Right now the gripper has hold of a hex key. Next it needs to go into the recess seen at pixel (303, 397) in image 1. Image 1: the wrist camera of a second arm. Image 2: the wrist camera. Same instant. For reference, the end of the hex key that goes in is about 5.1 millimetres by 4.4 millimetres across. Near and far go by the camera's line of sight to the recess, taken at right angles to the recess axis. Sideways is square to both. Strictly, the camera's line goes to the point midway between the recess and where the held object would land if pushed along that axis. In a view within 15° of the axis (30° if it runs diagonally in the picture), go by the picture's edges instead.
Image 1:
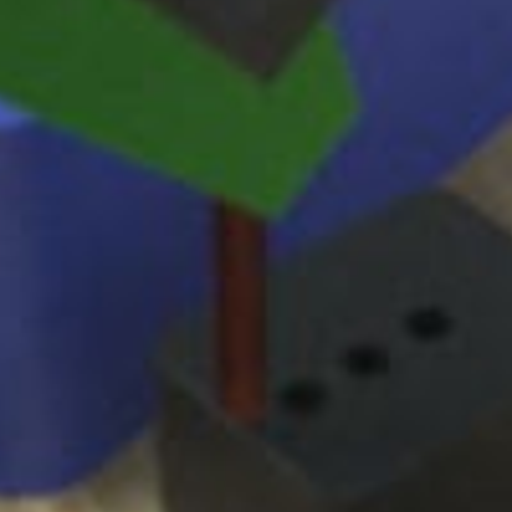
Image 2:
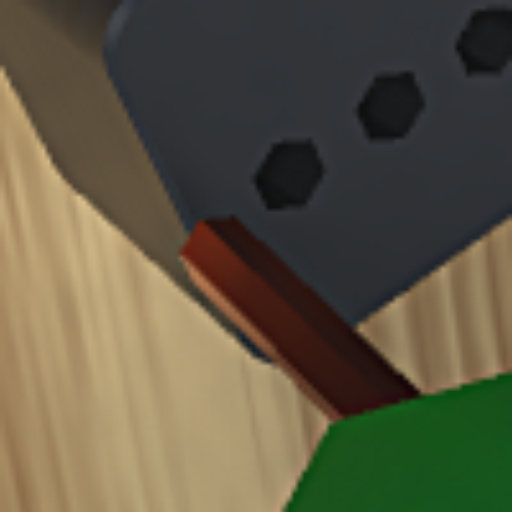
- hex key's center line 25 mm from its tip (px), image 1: [238, 219]
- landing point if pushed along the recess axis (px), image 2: [193, 229]
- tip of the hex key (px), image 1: [241, 405]
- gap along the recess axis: 3.0 mm
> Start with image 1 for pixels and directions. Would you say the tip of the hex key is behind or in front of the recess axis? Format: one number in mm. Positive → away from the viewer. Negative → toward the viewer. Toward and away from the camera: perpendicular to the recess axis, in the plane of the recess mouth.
-4.4
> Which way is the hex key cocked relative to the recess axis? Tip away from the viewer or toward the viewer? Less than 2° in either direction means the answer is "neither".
away
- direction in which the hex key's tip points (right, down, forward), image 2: [-0.52, -0.29, 0.80]
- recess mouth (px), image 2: [289, 174]
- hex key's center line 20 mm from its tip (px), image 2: [351, 383]
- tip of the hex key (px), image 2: [212, 246]
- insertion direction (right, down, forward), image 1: [0.01, 0.61, 0.79]
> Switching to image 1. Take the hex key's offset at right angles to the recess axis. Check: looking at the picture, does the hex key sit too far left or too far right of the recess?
Too far left
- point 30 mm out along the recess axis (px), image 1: [301, 164]
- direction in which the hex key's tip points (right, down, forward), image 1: [0.00, 0.57, 0.82]
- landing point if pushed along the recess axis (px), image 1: [242, 427]
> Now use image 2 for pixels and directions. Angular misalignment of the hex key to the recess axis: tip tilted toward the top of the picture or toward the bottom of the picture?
up
